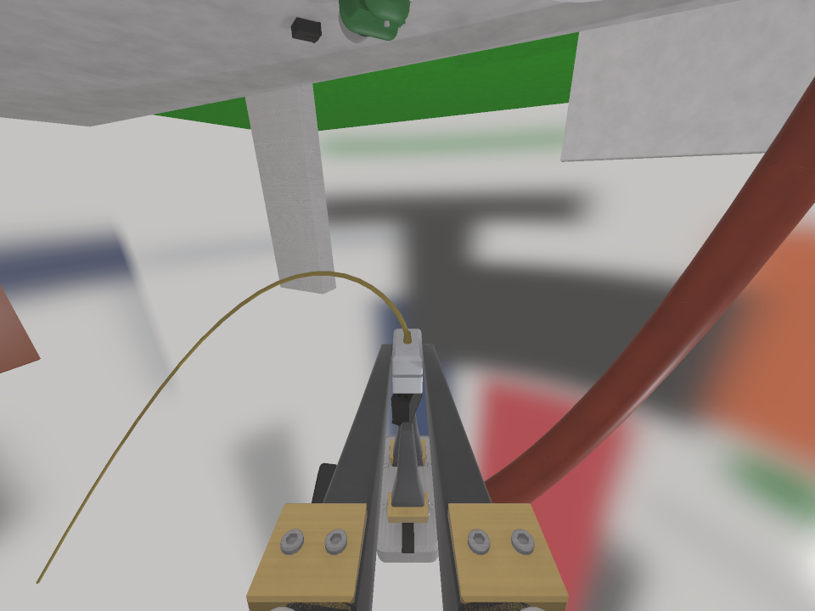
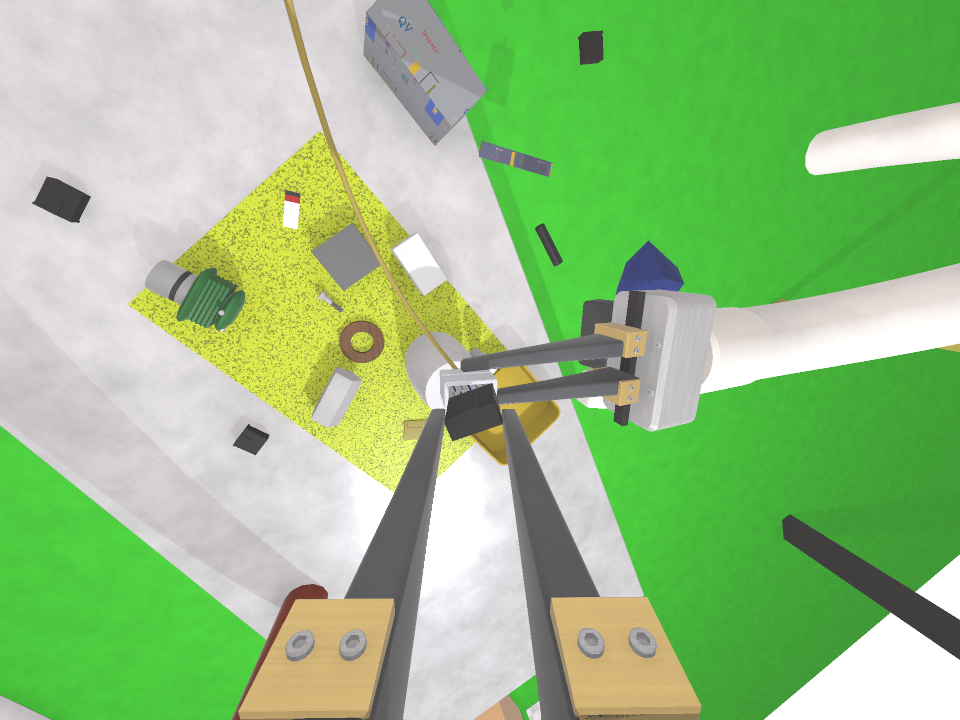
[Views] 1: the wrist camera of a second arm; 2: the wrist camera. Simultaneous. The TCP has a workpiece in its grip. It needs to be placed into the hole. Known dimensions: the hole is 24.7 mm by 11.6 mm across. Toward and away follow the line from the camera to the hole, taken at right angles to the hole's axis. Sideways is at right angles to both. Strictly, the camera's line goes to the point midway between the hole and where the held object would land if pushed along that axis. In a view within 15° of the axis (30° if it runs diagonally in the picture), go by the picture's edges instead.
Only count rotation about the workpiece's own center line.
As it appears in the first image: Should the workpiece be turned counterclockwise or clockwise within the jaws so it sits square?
counterclockwise

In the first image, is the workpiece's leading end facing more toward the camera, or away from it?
toward

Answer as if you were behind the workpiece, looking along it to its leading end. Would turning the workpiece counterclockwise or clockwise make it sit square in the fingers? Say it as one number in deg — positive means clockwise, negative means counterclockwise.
21

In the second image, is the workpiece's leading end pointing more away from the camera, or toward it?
away
